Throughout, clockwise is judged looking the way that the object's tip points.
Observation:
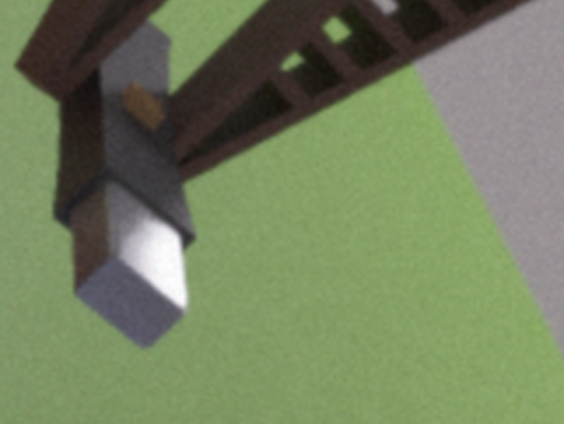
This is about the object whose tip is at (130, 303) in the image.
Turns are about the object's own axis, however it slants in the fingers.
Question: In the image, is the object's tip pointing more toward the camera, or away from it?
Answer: Toward
